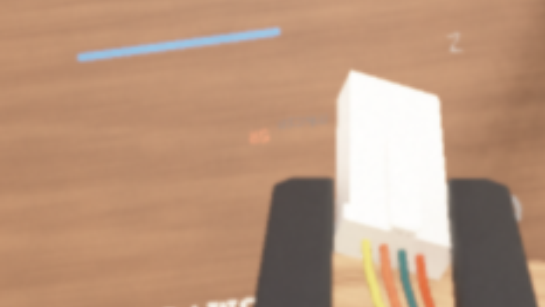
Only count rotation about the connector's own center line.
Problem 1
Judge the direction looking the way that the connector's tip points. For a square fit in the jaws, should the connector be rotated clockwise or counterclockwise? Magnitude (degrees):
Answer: Counterclockwise, 20°
